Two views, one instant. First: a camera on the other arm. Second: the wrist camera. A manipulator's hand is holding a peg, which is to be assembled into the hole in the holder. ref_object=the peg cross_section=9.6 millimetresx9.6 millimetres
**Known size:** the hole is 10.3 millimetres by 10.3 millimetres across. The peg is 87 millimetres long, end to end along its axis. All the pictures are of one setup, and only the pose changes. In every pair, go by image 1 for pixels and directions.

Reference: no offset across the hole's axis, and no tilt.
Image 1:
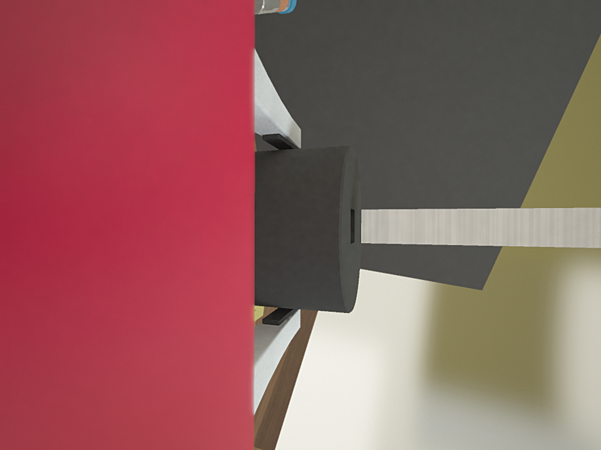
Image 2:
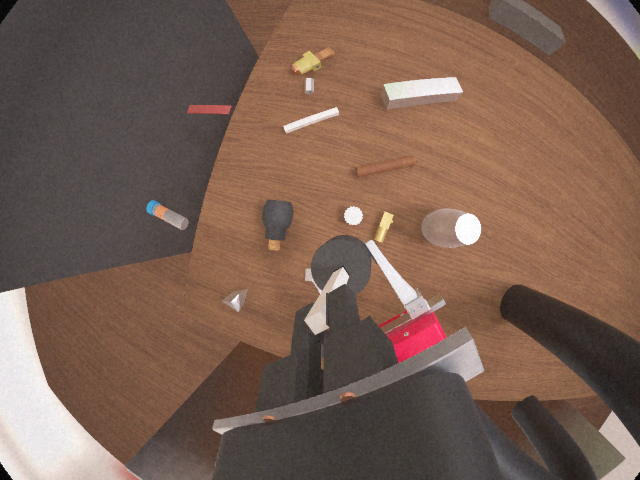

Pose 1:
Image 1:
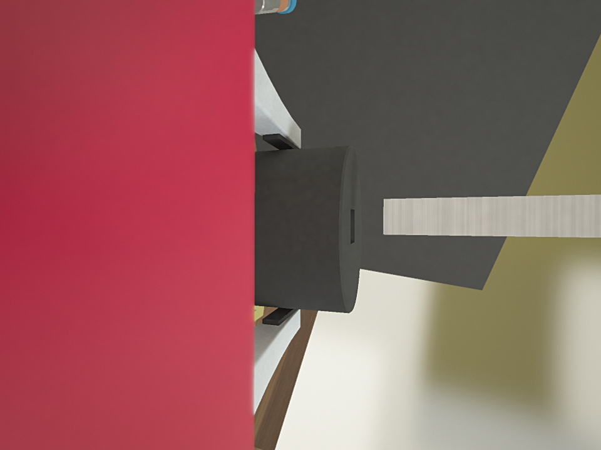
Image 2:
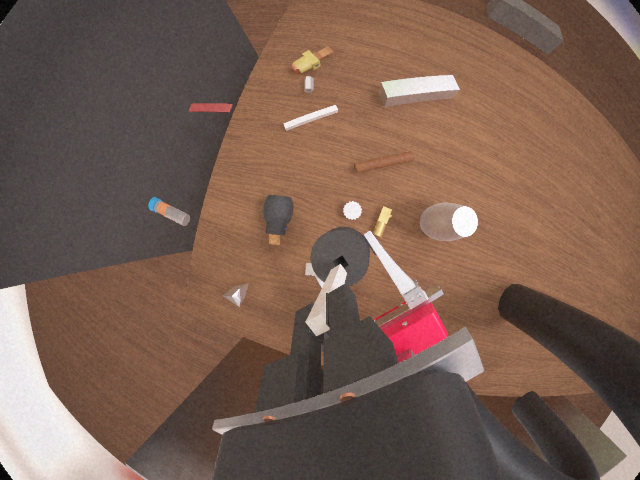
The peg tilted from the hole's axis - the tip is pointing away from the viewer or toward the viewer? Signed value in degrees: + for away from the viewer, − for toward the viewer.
3
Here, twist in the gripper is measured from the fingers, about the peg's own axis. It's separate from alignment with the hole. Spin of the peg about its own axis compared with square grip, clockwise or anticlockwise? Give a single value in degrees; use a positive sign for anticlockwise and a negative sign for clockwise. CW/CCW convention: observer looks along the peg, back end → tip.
0
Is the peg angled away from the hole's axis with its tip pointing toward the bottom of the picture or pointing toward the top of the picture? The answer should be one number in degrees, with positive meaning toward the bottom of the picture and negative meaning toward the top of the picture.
0
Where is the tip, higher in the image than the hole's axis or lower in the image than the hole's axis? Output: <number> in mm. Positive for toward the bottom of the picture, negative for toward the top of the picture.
-2.7
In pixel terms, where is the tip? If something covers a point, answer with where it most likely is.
[384, 217]
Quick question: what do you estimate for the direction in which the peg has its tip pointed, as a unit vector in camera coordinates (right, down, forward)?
[-0.95, -0.01, 0.32]

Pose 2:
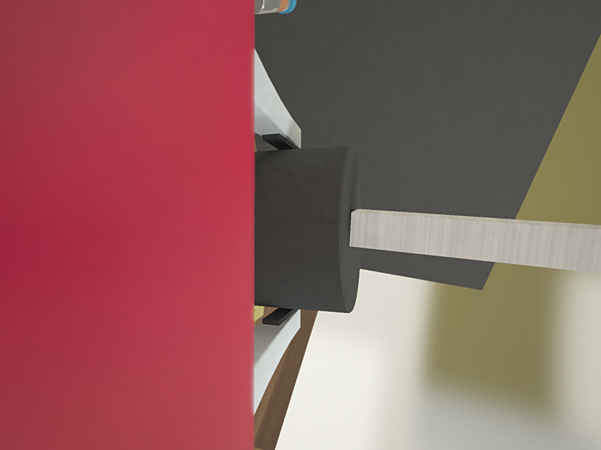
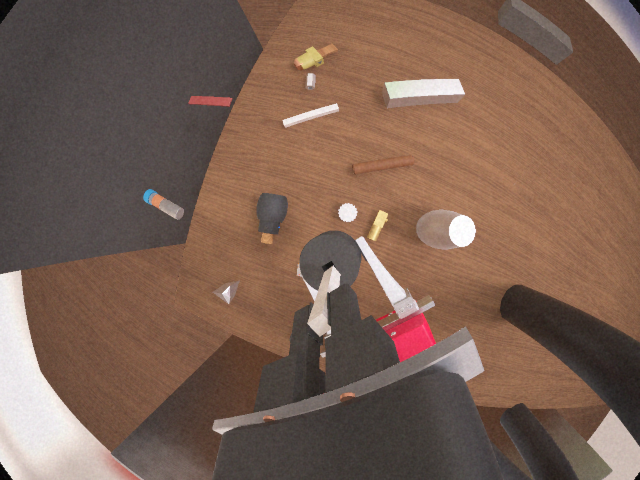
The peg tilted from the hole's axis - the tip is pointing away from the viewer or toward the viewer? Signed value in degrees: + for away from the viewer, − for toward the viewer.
4
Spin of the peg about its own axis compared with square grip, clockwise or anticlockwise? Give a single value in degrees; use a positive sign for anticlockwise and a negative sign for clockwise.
5
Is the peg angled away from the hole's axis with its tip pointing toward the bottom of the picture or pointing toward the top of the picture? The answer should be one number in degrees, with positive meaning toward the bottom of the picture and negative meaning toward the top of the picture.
-5
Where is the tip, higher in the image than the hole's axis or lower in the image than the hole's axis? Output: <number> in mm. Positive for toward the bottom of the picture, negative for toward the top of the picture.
0.2
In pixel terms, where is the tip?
[353, 226]
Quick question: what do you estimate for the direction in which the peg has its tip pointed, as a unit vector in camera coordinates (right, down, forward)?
[-0.94, -0.08, 0.34]

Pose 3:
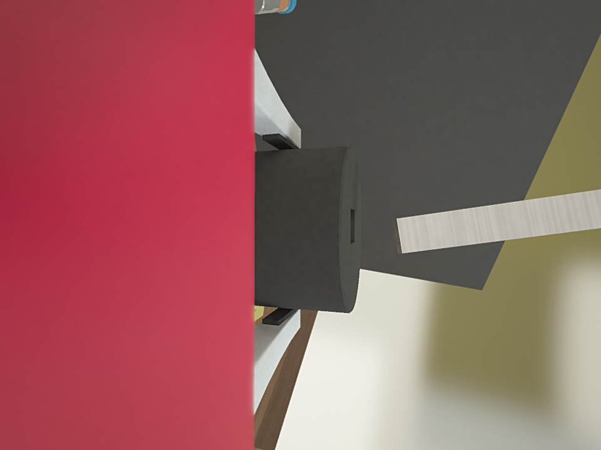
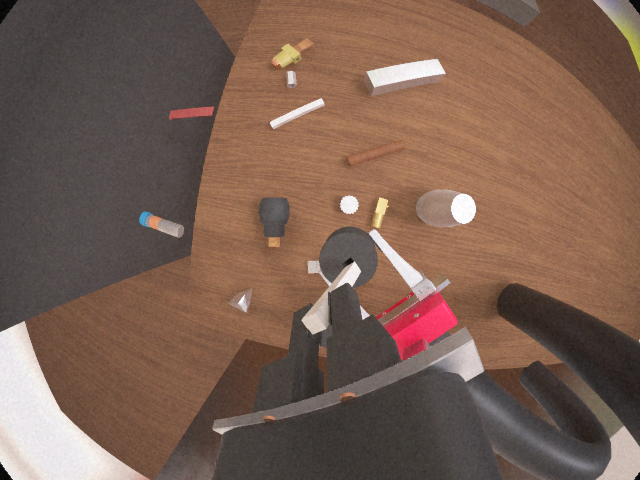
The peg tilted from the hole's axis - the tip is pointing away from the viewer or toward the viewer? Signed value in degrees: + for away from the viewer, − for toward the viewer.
-7
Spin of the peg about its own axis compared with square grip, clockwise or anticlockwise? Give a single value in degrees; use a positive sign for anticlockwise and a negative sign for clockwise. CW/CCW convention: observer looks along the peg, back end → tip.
0
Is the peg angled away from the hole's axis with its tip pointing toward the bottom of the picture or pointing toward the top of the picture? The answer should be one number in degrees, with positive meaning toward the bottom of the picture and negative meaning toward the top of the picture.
9
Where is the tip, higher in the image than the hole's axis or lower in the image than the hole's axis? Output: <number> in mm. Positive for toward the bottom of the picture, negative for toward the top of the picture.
3.0
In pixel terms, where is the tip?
[397, 236]
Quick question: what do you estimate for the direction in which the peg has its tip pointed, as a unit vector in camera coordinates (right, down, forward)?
[-0.98, 0.14, 0.15]
